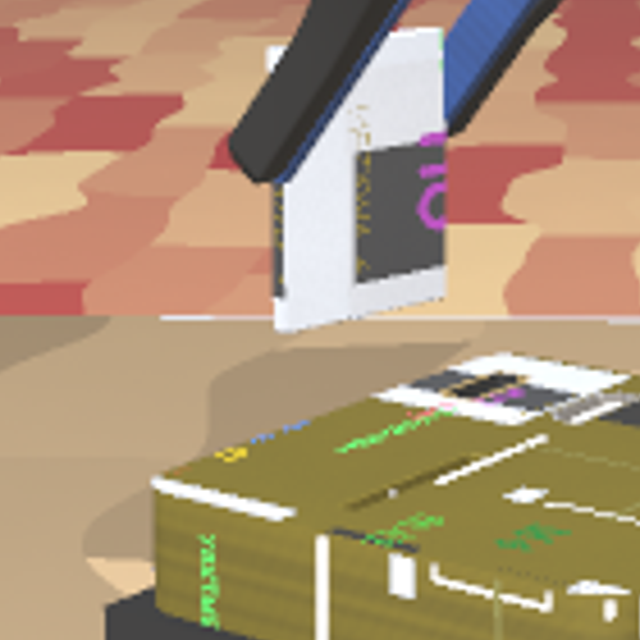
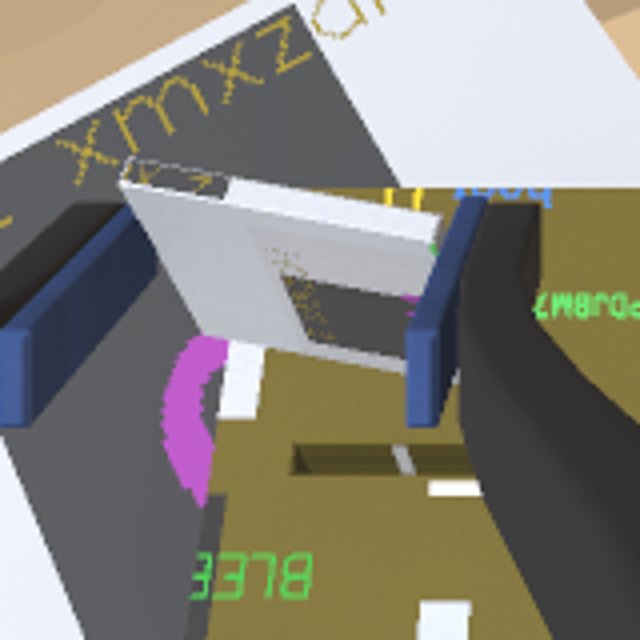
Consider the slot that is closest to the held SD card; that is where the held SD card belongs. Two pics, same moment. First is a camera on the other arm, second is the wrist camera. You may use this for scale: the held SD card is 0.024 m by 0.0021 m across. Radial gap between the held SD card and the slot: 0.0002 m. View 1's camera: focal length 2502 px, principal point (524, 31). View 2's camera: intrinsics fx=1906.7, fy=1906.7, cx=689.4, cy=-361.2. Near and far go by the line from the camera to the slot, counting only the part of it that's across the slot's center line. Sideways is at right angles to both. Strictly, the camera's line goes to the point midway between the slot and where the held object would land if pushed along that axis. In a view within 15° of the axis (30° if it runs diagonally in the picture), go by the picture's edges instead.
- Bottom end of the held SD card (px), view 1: (362, 314)
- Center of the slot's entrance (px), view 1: (414, 480)
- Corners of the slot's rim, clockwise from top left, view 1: (338, 505), (468, 452), (485, 456), (355, 509)
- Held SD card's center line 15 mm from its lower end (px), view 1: (360, 185)
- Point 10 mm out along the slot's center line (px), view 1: (413, 396)
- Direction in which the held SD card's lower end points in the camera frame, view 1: [0.01, 0.99, 0.13]
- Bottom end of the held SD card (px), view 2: (341, 349)
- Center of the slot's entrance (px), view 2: (425, 457)
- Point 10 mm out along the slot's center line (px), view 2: (413, 424)
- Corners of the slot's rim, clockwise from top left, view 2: (295, 443), (556, 443), (555, 472), (292, 472)
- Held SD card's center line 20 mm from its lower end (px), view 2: (304, 261)
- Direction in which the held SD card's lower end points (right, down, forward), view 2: [0.00, 0.63, 0.77]
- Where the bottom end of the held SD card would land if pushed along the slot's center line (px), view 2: (371, 423)
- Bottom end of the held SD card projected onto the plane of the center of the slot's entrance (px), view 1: (365, 487)
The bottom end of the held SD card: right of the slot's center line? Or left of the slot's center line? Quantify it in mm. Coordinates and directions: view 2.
3 mm left
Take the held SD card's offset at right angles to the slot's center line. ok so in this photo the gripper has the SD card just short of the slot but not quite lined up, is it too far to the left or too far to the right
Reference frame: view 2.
too far to the left
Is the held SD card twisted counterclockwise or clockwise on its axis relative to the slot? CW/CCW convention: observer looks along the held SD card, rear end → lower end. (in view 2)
Clockwise
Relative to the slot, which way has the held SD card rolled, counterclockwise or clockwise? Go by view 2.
Clockwise
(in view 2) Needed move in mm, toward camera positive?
5 mm
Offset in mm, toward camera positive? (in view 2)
-5 mm
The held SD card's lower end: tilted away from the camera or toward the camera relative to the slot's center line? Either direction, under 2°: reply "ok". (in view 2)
ok
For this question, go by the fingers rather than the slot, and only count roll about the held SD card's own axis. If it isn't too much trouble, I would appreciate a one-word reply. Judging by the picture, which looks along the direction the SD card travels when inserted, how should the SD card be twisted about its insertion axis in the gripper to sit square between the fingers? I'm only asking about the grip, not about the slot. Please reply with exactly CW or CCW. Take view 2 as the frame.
CCW
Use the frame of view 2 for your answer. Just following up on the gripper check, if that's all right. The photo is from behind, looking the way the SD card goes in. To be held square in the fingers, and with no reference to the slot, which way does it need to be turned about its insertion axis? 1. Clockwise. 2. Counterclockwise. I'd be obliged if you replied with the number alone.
2
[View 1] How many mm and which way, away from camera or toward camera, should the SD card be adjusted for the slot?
2 mm away from the camera.
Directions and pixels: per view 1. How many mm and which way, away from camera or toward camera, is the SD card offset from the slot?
2 mm toward the camera.
